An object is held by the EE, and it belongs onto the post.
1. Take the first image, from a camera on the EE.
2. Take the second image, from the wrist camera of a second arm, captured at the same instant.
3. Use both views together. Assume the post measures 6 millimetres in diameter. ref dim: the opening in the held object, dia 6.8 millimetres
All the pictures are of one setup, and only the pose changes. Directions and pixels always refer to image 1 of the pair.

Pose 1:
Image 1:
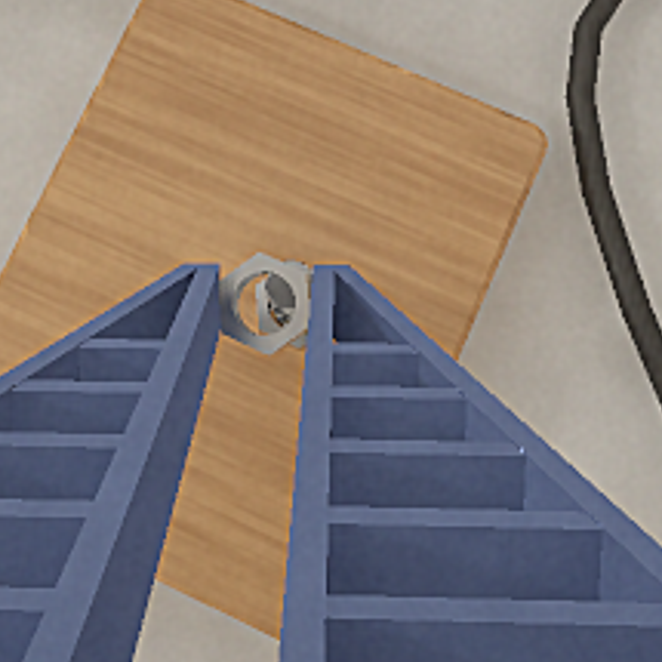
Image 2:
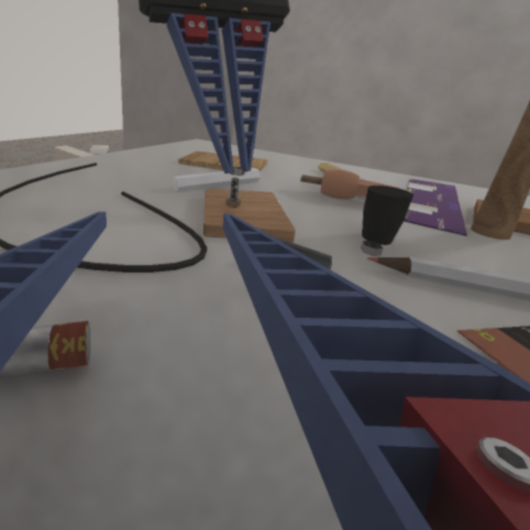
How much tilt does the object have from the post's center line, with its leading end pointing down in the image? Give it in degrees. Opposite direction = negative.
-5.2
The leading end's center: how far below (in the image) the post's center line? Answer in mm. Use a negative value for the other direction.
2.5
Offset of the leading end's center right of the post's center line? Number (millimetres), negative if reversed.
-2.3
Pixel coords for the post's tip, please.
(290, 285)

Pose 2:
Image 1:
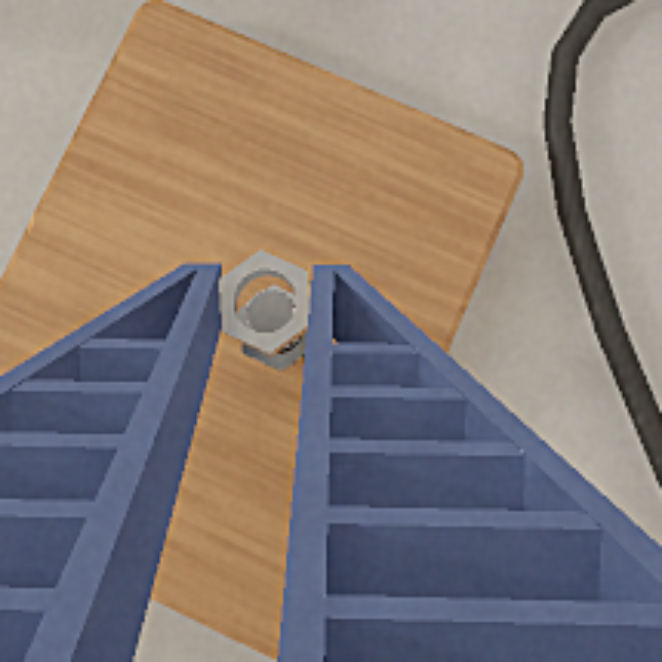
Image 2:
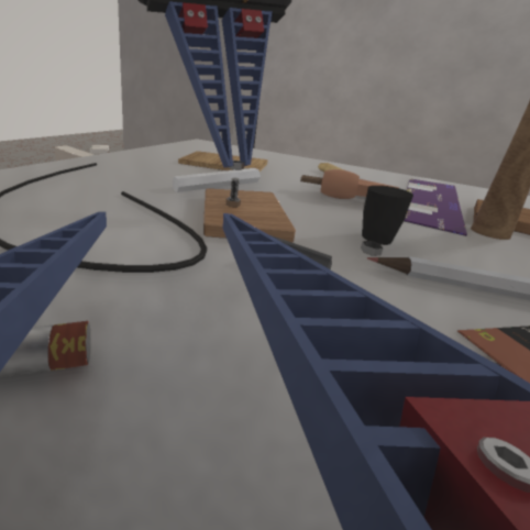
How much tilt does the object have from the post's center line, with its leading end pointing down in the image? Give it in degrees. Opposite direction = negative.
0.0
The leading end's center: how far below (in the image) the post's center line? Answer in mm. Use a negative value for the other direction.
0.0
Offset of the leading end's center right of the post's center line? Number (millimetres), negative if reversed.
0.0
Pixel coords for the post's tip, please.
(271, 313)
